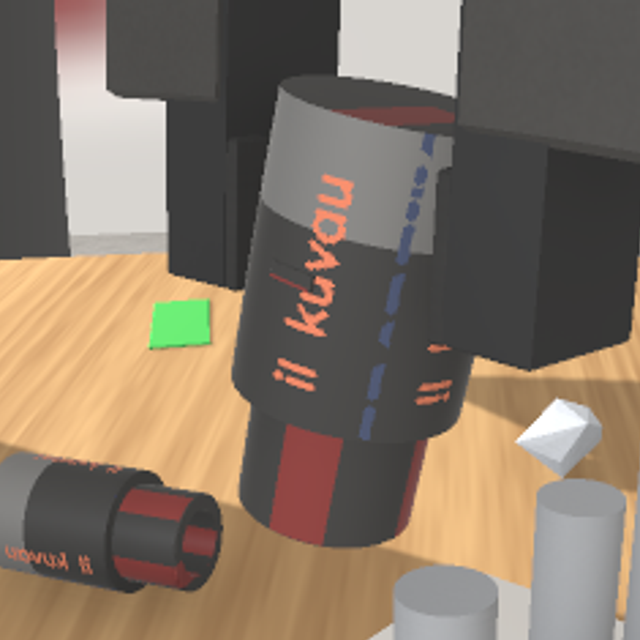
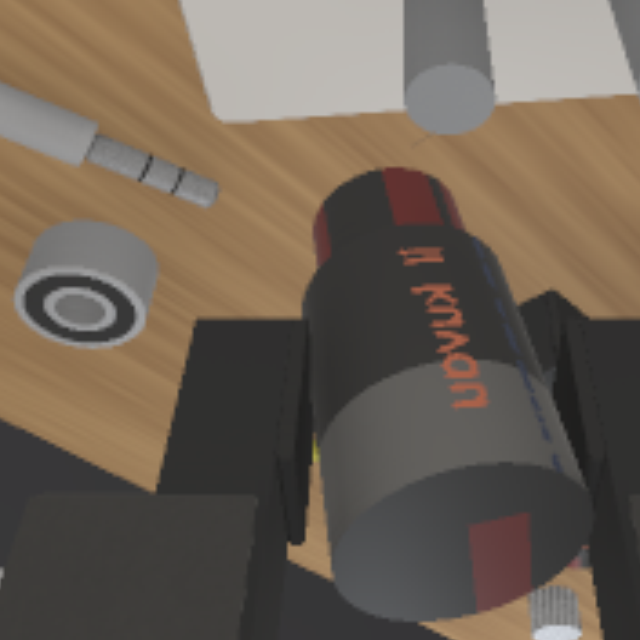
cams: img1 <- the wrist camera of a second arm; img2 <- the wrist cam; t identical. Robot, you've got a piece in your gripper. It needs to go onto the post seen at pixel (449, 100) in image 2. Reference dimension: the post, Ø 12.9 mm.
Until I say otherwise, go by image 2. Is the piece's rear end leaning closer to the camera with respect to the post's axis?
Yes
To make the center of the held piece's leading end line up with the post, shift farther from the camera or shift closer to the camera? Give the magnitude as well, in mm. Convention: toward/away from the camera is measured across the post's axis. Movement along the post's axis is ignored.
Closer, 11.3 mm
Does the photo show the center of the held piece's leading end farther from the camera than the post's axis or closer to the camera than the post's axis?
Farther
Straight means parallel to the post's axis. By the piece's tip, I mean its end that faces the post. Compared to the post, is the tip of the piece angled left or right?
Left.
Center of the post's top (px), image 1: (446, 589)
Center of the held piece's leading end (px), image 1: (324, 503)
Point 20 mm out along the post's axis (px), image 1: (448, 437)
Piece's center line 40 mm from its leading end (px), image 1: (392, 167)
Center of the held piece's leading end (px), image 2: (385, 224)
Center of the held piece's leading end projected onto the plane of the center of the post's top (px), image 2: (387, 160)
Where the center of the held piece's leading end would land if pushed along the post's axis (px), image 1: (327, 600)
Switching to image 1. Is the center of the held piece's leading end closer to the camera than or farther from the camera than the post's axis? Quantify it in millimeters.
Closer, 2.2 mm
